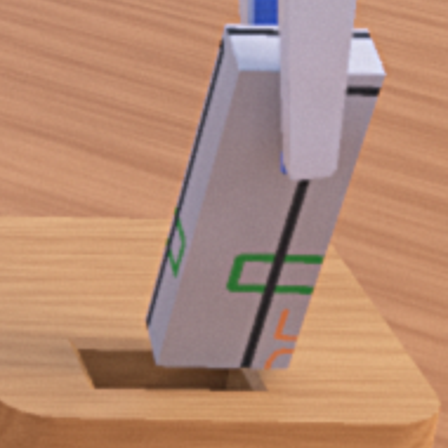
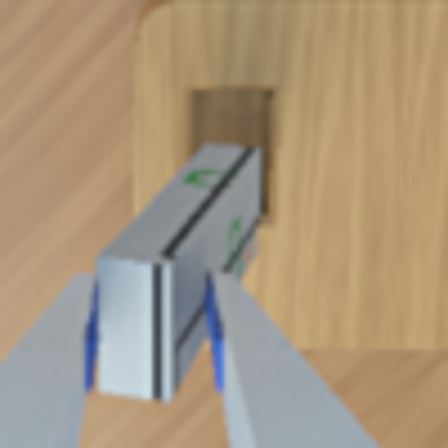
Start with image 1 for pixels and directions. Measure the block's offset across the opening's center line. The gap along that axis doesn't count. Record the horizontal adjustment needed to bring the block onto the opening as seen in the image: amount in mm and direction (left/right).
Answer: 8 mm left
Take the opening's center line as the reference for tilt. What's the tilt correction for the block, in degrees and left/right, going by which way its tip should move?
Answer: 6° right
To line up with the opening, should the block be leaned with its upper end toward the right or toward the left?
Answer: Its upper end should be leaned toward the left.
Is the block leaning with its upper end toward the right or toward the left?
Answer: Its upper end is leaning toward the right.
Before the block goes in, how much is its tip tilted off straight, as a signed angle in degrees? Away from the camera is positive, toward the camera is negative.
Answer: +17°
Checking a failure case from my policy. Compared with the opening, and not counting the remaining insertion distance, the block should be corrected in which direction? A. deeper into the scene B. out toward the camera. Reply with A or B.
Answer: B
